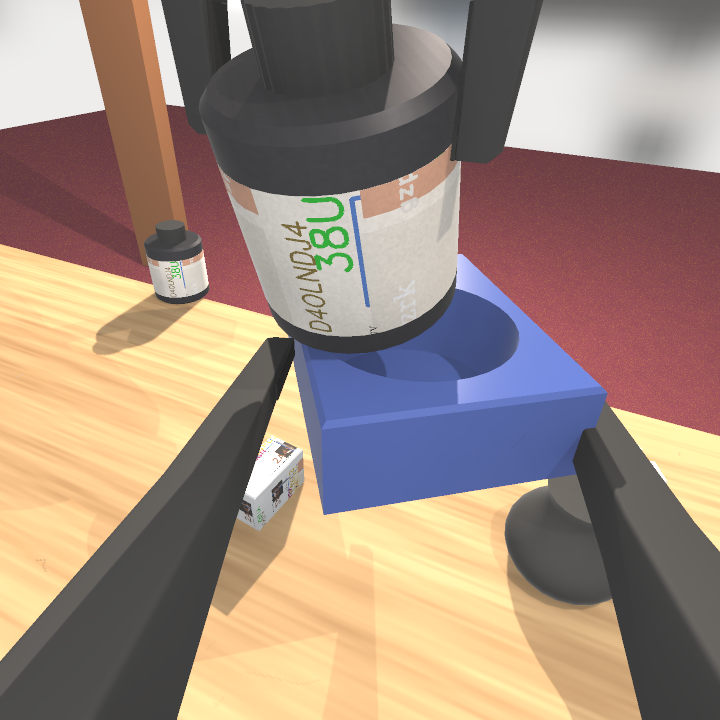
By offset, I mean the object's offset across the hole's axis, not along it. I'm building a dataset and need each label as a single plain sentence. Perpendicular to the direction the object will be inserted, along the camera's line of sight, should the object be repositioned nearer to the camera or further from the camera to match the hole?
It should be repositioned nearer to the camera.

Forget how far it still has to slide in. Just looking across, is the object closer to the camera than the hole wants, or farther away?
farther away

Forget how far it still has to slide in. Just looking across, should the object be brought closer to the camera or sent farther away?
closer

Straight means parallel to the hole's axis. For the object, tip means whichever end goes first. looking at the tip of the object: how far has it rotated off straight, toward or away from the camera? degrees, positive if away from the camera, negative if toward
+18°

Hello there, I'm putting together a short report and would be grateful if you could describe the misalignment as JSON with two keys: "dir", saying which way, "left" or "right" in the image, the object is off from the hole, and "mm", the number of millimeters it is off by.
{"dir": "left", "mm": 13.7}

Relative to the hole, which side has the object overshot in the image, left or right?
Left

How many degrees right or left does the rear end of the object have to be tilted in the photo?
7° right.

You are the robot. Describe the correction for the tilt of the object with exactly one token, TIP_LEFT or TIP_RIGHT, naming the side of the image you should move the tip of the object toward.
TIP_LEFT
